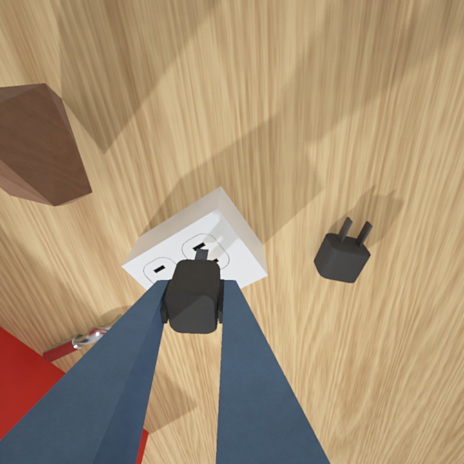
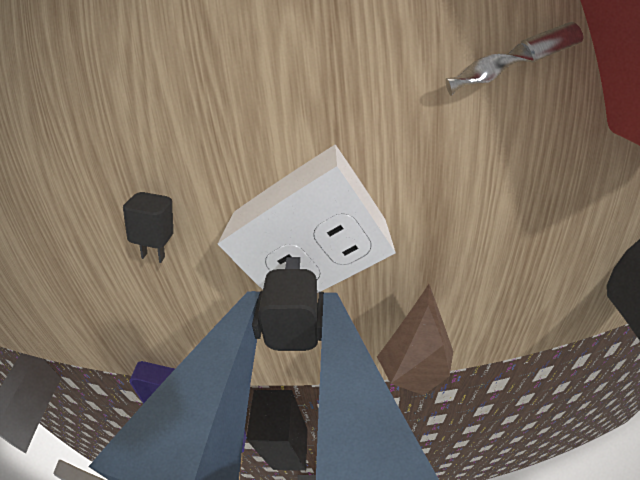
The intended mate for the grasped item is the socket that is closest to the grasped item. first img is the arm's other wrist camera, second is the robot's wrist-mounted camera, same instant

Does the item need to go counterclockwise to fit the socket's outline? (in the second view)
Yes
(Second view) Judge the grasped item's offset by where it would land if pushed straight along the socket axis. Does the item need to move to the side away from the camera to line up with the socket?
Yes
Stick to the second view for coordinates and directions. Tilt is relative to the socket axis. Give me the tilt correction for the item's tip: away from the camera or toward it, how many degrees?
Toward the camera, 2°
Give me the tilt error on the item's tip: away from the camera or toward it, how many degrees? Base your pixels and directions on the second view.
Away from the camera, 2°
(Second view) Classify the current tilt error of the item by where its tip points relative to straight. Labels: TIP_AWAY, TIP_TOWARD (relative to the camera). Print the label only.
TIP_AWAY
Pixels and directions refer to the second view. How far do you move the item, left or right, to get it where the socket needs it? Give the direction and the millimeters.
0.9 mm left
